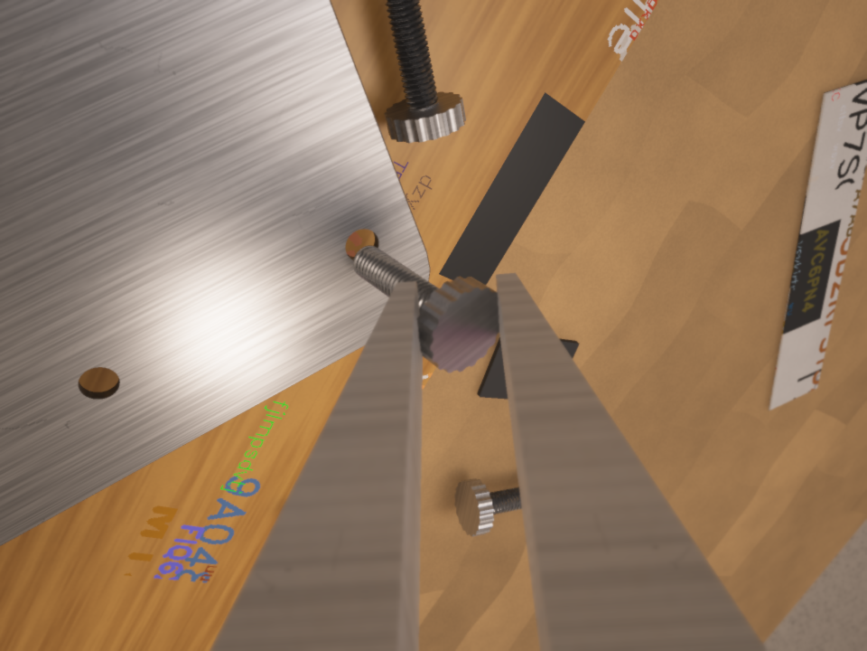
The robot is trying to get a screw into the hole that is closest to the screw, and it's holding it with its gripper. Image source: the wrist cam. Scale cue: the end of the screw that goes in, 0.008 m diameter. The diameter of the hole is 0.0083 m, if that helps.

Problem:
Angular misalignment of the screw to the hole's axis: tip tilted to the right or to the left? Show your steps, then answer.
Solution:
Tip at (366, 260)
30 mm back along its center line: (445, 315)
If it were straight, that would be at (414, 318)
The difference has a component of 33.6 px to the right
At about 4.61 px/mm, that's 33.6 / 4.61 = 7.3 mm
Its back end leans asin(7.3 / 30) = 14° that way, so its tip points to the left
So: Left

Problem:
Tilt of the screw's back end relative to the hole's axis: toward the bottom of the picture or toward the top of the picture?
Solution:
Down

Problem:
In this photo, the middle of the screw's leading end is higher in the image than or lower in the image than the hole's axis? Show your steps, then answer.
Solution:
Tip at (366, 260), hole at (362, 245)
Gap along the axis ≈ 2.0 mm
Pushed straight in, it lands at (363, 257)
Its miss has a component of 11.6 px toward the bottom of the picture
Scale that way ≈ 3.89 px/mm
Offset = 11.6 / 3.89 = 3.0 mm
So: Lower
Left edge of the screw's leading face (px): (352, 264)
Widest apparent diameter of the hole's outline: 35 px
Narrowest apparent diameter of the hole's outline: 31 px
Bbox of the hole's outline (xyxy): [345, 229, 379, 261]
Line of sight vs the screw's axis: 41 deg
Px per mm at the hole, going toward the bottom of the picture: 3.9
